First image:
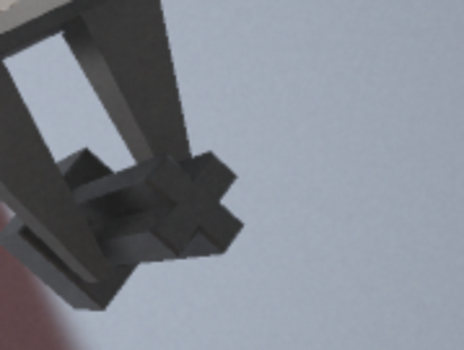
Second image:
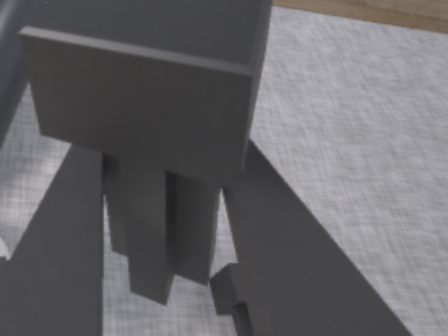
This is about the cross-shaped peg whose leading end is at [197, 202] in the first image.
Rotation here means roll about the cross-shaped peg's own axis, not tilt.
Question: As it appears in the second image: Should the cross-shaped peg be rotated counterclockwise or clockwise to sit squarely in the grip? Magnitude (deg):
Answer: Counterclockwise, 21.2°
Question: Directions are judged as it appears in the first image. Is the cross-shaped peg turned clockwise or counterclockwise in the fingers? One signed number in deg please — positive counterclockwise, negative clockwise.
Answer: 21.2
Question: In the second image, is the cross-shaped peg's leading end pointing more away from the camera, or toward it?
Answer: Away
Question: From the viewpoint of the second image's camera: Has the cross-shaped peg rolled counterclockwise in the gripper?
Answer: No
